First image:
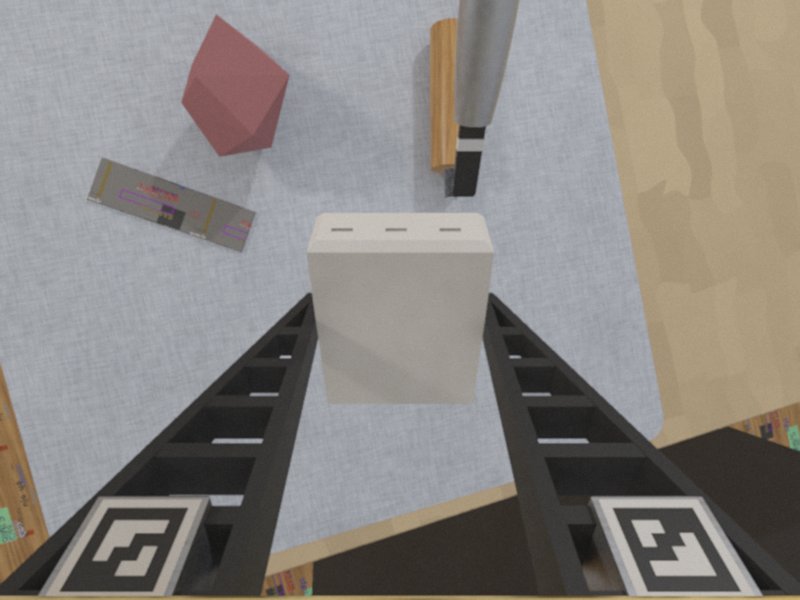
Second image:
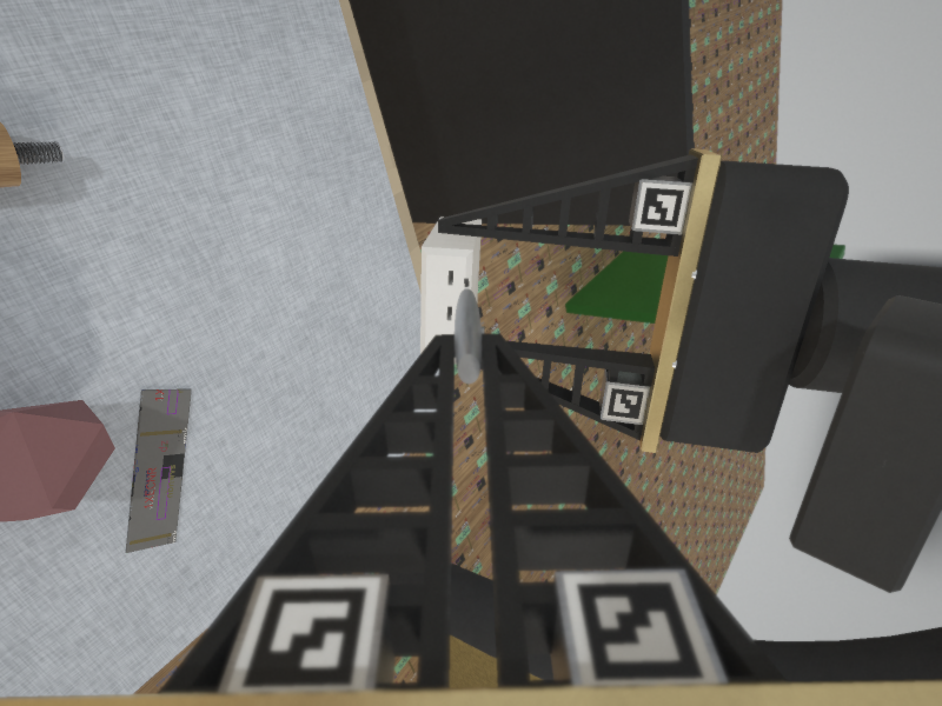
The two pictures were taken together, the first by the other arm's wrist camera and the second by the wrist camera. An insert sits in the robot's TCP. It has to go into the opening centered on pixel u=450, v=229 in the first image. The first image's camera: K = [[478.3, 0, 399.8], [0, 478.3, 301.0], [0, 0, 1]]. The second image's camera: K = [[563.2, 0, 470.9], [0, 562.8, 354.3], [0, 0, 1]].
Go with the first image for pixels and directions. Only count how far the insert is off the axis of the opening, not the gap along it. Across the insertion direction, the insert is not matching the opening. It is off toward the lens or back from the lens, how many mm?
Toward the lens, 6 mm.
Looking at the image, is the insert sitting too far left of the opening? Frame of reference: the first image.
No
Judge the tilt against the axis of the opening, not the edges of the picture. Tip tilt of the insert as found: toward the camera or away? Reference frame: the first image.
As found, the tip is tilted 5° away from the camera.
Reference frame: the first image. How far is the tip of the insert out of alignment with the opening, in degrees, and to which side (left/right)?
2 degrees, left
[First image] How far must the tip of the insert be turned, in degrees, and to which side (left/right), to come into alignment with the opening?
2 degrees, right
